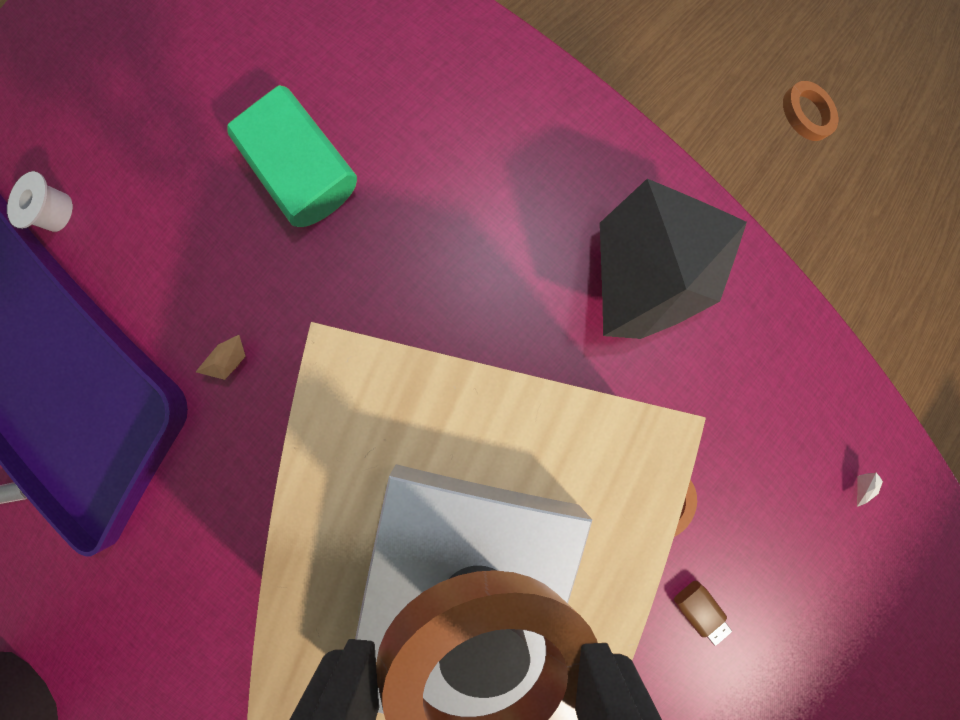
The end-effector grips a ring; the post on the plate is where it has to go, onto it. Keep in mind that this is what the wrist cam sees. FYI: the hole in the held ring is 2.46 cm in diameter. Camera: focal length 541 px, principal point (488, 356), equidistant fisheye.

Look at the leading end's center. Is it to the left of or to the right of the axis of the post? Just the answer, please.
left
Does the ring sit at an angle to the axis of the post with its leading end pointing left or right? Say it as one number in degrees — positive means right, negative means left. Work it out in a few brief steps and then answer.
Leading end at (481, 663)
10 mm back along its center line: (498, 692)
If it were straight, that would be at (484, 694)
The difference has a component of 13.8 px right
At about 6.22 px/mm, that's 13.8 / 6.22 = 2.2 mm
Its rear end leans asin(2.2 / 10) = 13° that way, so its leading end points left
Final answer: -13
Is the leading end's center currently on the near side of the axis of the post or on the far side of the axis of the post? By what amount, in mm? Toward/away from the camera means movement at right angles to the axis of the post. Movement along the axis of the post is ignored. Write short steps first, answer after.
Leading end at (481, 663), post at (484, 662)
Gap along the axis ≈ 20.5 mm
Pushed straight on, it lands at (476, 614)
Its miss has a component of 48.8 px to the near side
Scale that way ≈ 3.87 px/mm
Offset = 48.8 / 3.87 = 12.6 mm
Final answer: near side, 12.6 mm
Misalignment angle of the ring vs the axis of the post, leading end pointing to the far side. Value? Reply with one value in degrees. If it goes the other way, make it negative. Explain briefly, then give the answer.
Leading end at (481, 663)
10 mm back along its center line: (498, 692)
If it were straight, that would be at (484, 694)
The difference has a component of 1.1 px to the far side
At about 4.77 px/mm, that's 1.1 / 4.77 = 0.2 mm
Its rear end leans asin(0.2 / 10) = 1° that way, so its leading end points to the near side
Final answer: -1
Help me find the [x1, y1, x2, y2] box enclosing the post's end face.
[439, 624, 529, 697]
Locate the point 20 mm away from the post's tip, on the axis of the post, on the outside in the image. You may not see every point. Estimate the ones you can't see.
(491, 714)
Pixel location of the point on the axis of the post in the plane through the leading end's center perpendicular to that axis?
(491, 716)
